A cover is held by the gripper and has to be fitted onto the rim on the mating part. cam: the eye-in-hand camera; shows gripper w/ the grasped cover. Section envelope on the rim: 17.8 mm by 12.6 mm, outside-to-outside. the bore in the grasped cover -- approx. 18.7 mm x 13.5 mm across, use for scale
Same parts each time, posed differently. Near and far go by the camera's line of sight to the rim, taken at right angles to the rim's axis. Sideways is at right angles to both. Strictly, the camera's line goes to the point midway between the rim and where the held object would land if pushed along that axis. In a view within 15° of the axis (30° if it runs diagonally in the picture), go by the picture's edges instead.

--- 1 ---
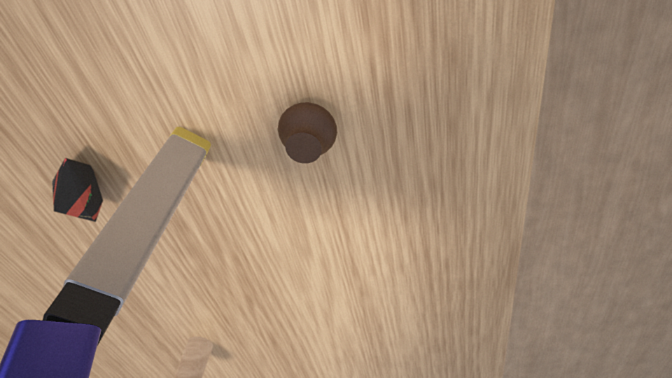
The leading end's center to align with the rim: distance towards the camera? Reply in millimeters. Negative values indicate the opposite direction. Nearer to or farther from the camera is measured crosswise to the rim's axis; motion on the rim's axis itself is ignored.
-3.9
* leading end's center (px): (59, 333)
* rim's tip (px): (71, 330)
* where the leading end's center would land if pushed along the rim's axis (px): (66, 322)

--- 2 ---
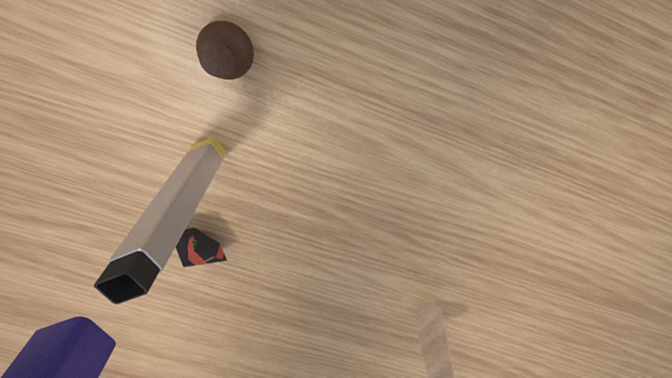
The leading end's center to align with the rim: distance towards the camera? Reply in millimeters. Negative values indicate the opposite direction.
-8.6
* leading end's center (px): (76, 338)
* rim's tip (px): (120, 288)
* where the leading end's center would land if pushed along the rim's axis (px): (120, 272)

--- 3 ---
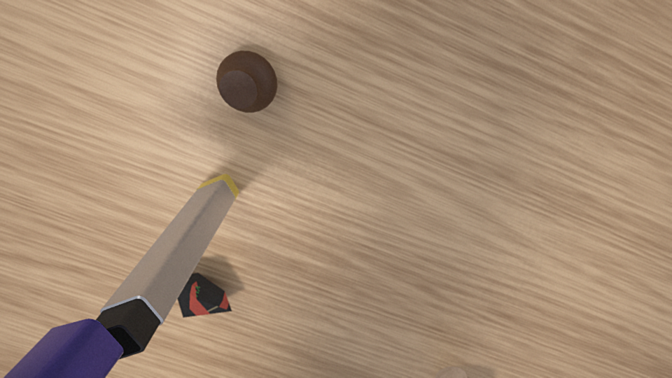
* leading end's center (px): (87, 340)
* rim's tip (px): (112, 344)
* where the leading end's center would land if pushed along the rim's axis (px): (91, 335)
